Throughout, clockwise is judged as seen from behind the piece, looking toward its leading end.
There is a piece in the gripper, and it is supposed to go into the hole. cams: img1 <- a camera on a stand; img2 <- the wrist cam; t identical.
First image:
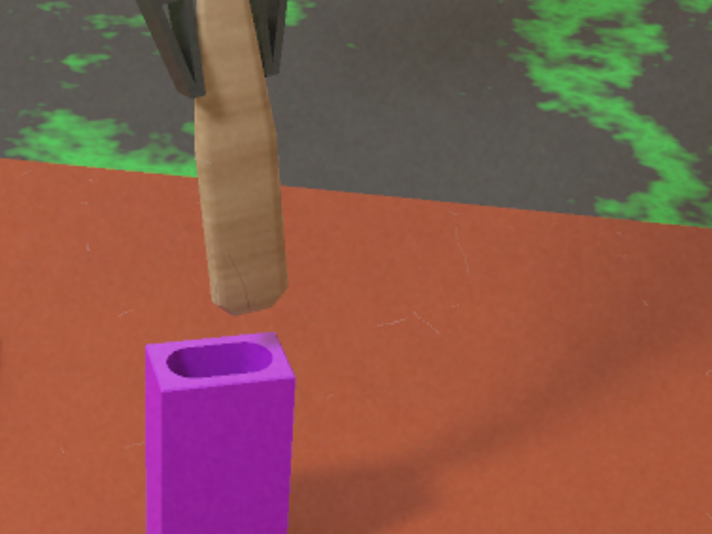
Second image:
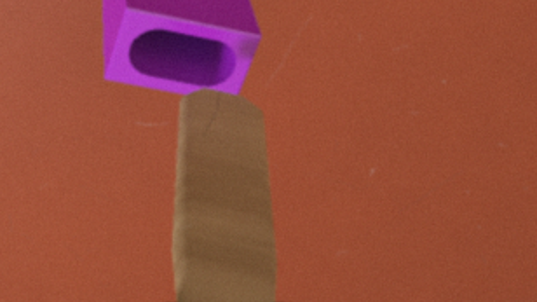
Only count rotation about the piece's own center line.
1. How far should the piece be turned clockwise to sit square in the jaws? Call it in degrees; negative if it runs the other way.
-13

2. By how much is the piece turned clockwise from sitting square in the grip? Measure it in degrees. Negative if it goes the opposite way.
13
